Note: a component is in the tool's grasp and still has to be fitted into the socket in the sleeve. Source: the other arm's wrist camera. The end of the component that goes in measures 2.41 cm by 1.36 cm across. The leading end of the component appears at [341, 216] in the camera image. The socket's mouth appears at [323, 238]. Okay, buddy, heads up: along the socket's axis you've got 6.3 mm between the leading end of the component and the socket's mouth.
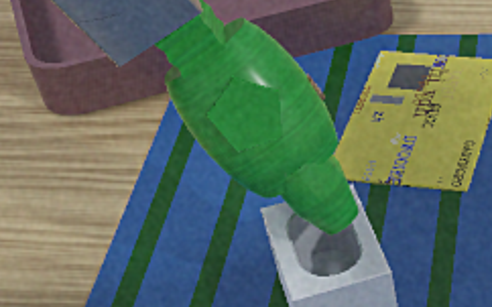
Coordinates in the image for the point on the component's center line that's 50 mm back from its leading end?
[193, 35]

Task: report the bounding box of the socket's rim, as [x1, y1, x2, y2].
[288, 204, 359, 274]

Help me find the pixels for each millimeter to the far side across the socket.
2.9

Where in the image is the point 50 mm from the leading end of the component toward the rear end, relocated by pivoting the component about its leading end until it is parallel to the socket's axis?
[301, 24]

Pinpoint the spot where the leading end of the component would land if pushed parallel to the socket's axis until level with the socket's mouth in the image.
[345, 236]

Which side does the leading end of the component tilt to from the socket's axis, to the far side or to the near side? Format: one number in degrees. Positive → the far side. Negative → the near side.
-20

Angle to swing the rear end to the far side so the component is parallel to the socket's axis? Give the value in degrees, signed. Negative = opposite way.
-20

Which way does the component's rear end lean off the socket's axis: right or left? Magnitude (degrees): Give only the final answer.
Left, 26°

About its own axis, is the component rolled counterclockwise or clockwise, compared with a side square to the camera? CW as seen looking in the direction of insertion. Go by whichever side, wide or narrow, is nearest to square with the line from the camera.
Clockwise
